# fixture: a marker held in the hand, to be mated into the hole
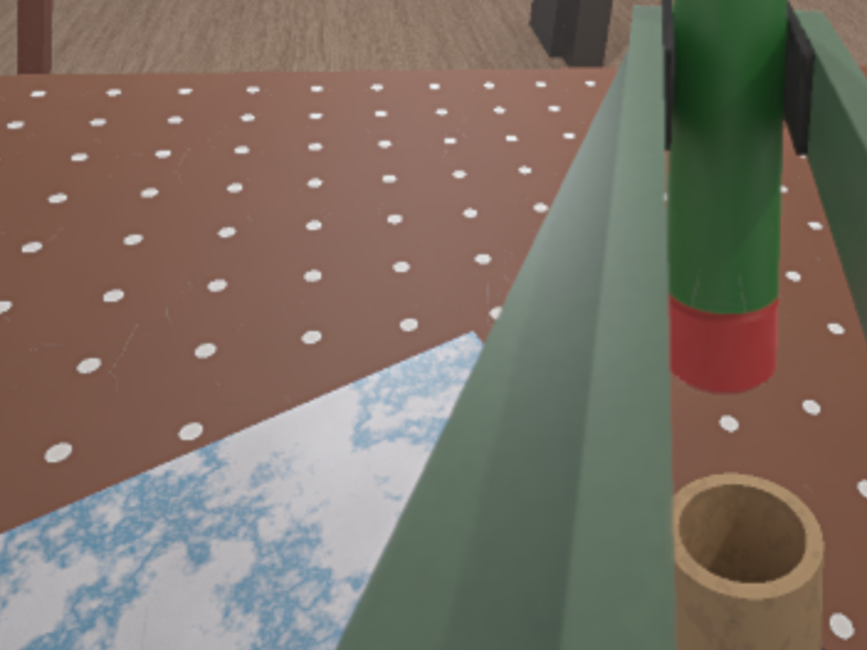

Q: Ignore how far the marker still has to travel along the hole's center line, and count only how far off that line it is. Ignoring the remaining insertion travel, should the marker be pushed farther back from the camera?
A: Yes.
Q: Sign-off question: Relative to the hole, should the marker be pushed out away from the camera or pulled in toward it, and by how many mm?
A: Out away from the camera, 2.0 mm
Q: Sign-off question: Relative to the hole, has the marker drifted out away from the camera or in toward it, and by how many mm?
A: In toward the camera, 2.0 mm
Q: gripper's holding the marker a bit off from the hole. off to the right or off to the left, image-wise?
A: to the left
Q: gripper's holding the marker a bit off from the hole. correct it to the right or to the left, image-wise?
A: to the right
